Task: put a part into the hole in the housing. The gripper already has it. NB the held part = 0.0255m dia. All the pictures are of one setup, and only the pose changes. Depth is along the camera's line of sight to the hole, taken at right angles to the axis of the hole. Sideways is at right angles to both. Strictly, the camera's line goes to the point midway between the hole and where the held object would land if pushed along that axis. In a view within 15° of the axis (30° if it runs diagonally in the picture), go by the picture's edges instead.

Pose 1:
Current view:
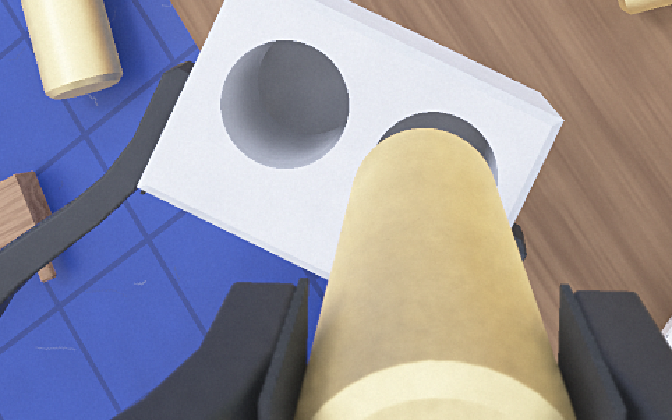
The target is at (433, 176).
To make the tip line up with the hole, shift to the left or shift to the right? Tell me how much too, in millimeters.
Right, 1.6 mm

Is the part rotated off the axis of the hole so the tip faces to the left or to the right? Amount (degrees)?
Left, 1 degree

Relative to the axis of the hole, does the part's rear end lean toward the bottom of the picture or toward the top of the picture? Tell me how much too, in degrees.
Down, 2 degrees
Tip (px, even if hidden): (423, 198)
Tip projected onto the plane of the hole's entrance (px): (425, 168)
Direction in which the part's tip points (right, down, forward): [0.01, -0.06, 1.00]

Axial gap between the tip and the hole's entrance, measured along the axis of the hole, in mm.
Can't tell exactly from nearly end-on: roughly 24 to 46 mm. A side view would settle it.

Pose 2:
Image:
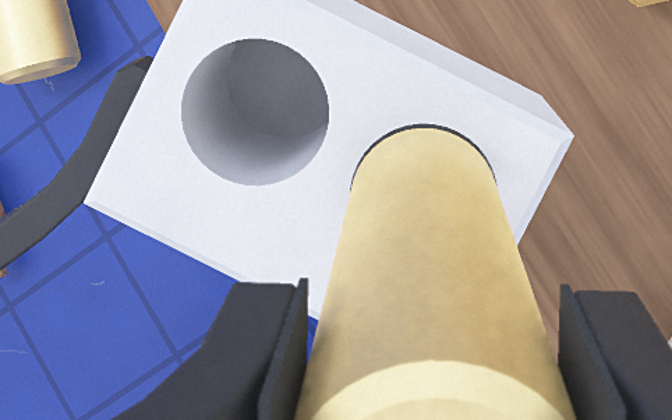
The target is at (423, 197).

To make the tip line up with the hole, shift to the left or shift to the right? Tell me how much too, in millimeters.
0.0 mm

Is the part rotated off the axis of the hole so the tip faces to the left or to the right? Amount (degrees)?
0 degrees

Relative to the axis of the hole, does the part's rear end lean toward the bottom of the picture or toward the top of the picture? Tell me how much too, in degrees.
0 degrees
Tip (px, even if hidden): (423, 198)
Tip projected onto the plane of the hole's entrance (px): (423, 197)
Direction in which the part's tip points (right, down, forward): [0.01, -0.06, 1.00]

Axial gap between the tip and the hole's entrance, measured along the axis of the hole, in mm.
Can't tell exactly from nearly end-on: roughly 0 to 18 mm. A side view would settle it.

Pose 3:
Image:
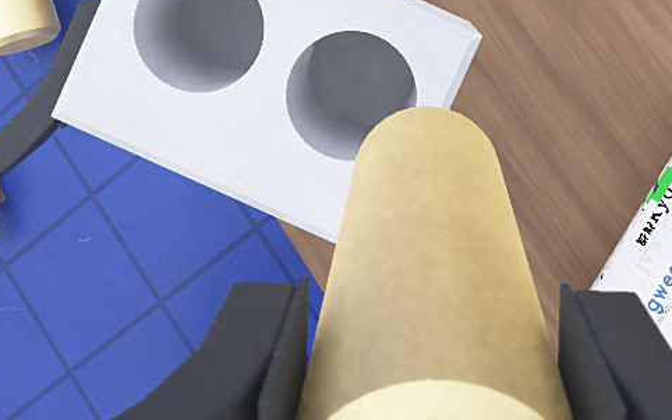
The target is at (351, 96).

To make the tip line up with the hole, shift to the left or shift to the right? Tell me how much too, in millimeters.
Left, 14.7 mm

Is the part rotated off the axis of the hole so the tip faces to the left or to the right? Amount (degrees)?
0 degrees

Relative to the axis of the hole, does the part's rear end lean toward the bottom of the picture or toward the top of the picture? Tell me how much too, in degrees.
Down, 4 degrees
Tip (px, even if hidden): (426, 175)
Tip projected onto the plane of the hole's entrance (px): (425, 149)
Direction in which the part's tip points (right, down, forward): [0.01, -0.11, 0.99]

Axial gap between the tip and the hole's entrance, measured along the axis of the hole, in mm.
Can't tell exactly from nearly end-on: roughly 22 to 44 mm. A side view would settle it.

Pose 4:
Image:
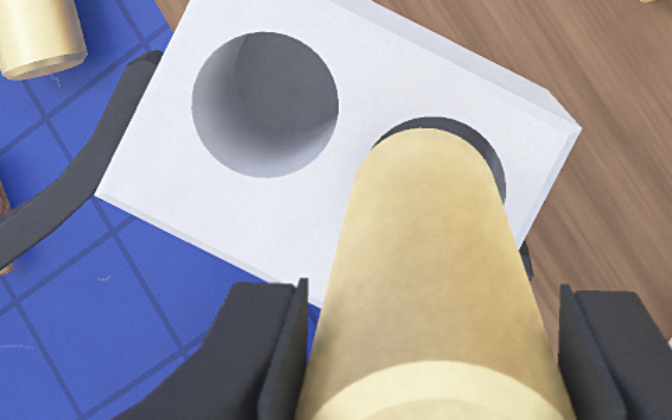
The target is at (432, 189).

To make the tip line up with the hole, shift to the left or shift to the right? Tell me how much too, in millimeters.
Right, 1.6 mm

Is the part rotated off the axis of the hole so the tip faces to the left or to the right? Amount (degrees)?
0 degrees

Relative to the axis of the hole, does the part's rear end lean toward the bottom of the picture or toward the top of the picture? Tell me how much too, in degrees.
0 degrees
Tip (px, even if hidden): (423, 198)
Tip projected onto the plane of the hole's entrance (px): (423, 195)
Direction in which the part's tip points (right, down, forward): [0.01, -0.06, 1.00]

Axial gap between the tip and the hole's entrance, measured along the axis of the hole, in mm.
Can't tell exactly from nearly end-on: roughly 0 to 19 mm. A side view would settle it.

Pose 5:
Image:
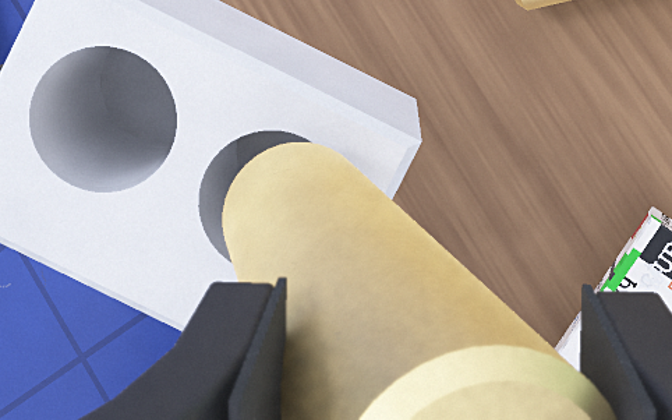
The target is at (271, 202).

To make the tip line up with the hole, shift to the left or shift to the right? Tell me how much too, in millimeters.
Left, 4.6 mm

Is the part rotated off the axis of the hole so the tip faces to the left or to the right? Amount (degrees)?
Left, 12 degrees

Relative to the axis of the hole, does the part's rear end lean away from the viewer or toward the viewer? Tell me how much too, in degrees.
Toward, 7 degrees
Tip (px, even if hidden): (296, 213)
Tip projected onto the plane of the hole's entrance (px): (298, 206)
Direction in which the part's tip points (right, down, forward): [-0.25, -0.03, 0.97]
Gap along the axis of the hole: 4.9 mm

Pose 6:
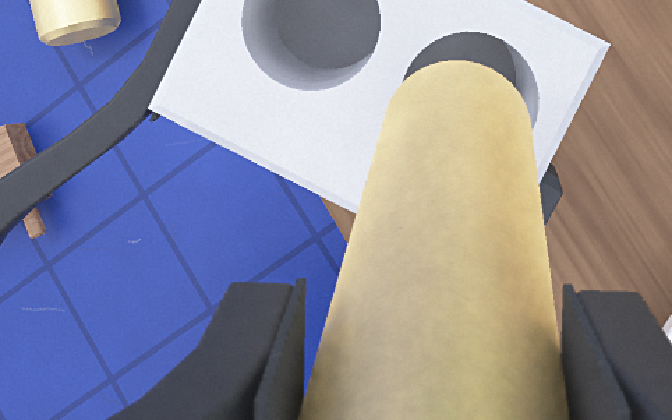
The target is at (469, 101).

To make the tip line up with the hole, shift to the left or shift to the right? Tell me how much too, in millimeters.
Right, 2.8 mm

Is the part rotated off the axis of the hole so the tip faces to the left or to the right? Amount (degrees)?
Right, 4 degrees

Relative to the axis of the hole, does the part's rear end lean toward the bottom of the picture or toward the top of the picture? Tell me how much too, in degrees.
Down, 11 degrees
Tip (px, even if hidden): (457, 127)
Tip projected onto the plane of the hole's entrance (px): (454, 117)
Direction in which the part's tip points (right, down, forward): [0.07, -0.22, 0.97]

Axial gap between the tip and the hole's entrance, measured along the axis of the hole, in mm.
Can't tell exactly from nearly end-on: roughly 11 to 32 mm. A side view would settle it.

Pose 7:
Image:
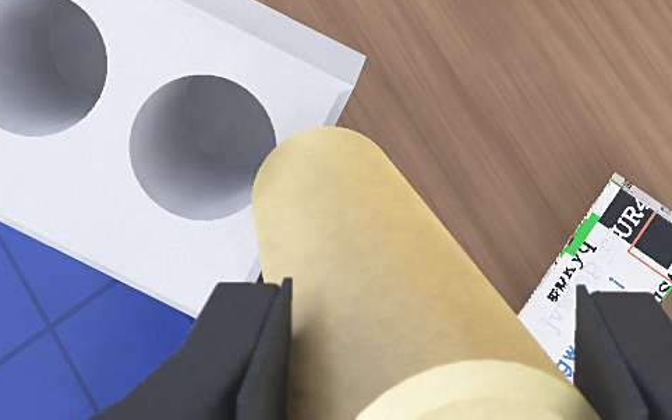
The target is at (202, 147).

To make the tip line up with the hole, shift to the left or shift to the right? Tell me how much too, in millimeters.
Left, 21.7 mm

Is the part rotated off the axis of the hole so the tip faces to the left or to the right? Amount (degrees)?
Left, 11 degrees

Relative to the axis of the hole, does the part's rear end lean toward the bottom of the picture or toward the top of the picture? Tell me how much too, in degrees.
0 degrees
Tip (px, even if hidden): (324, 196)
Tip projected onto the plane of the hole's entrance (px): (326, 192)
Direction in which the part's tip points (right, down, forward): [-0.19, -0.06, 0.98]
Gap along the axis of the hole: 2.9 mm

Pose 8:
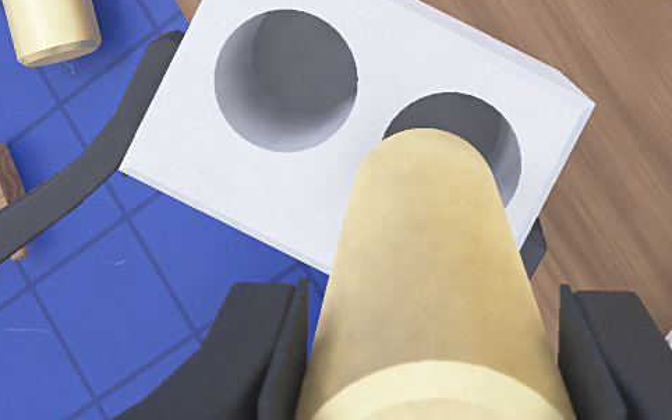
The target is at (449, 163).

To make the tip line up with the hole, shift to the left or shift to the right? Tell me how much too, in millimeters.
Right, 4.7 mm

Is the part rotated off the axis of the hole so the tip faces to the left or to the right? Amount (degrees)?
0 degrees

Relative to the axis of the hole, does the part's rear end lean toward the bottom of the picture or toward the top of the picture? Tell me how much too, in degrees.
0 degrees
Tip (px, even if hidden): (423, 198)
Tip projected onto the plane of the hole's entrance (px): (423, 189)
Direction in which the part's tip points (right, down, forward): [0.01, -0.06, 1.00]

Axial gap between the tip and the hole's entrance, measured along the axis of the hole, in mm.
Can't tell exactly from nearly end-on: roughly 4 to 24 mm. A side view would settle it.
